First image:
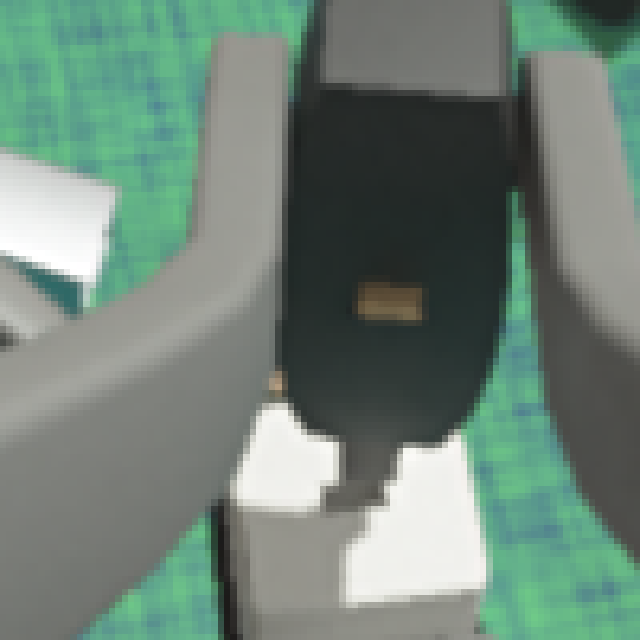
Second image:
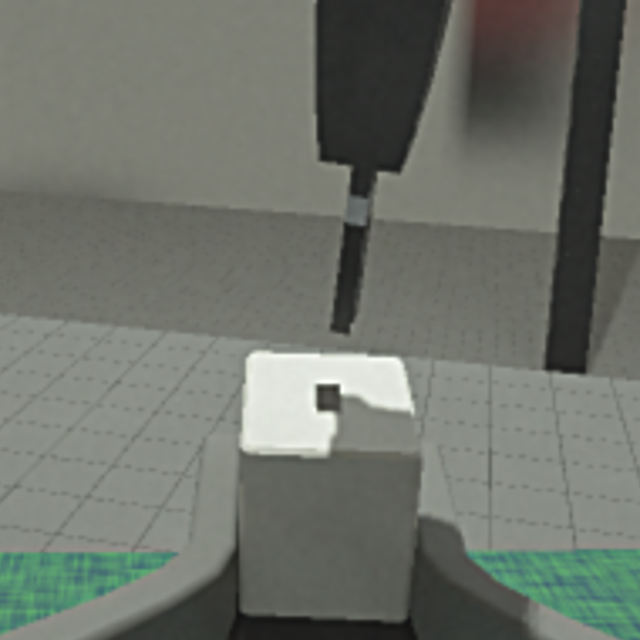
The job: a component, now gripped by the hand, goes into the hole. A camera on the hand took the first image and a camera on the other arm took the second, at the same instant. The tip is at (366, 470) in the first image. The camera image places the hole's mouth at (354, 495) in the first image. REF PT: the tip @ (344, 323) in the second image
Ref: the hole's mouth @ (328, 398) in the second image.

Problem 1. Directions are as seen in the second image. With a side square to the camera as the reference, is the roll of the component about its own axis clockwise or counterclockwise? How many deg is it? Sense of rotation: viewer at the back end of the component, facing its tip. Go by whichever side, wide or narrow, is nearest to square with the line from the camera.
Unclear from this view: somewhere between 25° clockwise and 5° counterclockwise. A closer look or another angle would help.
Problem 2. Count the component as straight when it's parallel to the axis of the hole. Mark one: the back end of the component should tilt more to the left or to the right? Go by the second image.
left
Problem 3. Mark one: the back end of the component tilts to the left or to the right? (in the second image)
right
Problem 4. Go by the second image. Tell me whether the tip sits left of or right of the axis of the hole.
Right
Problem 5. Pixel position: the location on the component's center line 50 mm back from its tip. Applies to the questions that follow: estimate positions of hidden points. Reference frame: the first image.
(401, 141)
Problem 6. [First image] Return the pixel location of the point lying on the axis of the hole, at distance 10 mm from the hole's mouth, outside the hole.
(360, 437)
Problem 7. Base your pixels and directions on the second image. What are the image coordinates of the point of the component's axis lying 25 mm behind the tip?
(386, 16)
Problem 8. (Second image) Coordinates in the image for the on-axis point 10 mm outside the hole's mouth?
(334, 288)
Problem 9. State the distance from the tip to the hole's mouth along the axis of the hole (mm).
6.8 mm
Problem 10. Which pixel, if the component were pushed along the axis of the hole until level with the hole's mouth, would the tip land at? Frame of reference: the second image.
(339, 396)
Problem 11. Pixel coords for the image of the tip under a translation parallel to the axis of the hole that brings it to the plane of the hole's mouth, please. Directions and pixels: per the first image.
(362, 508)
